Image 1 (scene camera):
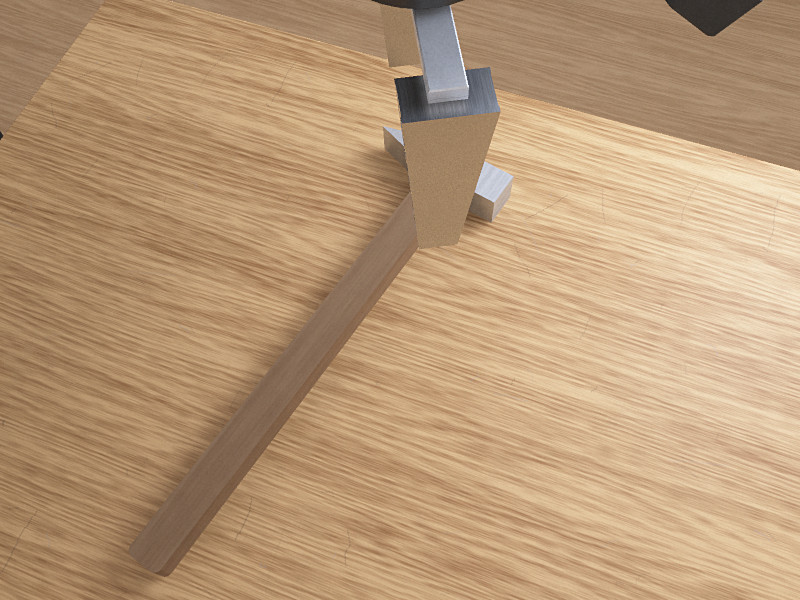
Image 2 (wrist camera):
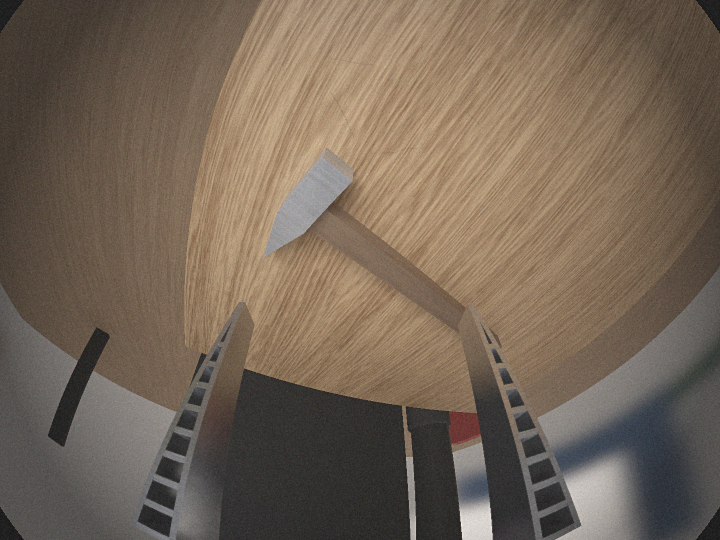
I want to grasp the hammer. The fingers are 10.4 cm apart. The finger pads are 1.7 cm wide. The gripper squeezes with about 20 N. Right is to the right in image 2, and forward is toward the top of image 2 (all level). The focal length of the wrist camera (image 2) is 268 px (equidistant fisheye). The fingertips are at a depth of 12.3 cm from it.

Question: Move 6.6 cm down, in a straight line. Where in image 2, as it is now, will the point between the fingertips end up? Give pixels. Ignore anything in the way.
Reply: (357, 236)

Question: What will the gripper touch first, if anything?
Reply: The hammer

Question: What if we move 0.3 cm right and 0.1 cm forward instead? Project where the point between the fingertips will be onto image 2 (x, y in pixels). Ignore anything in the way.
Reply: (363, 316)

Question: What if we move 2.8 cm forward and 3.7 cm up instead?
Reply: (354, 356)

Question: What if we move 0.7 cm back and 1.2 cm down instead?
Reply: (356, 308)

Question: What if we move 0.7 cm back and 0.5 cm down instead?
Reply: (356, 319)

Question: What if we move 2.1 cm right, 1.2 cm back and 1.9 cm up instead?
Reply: (401, 365)

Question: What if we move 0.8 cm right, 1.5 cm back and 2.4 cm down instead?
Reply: (370, 301)

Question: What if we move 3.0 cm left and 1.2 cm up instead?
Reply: (288, 338)

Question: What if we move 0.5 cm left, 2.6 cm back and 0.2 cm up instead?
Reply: (347, 349)
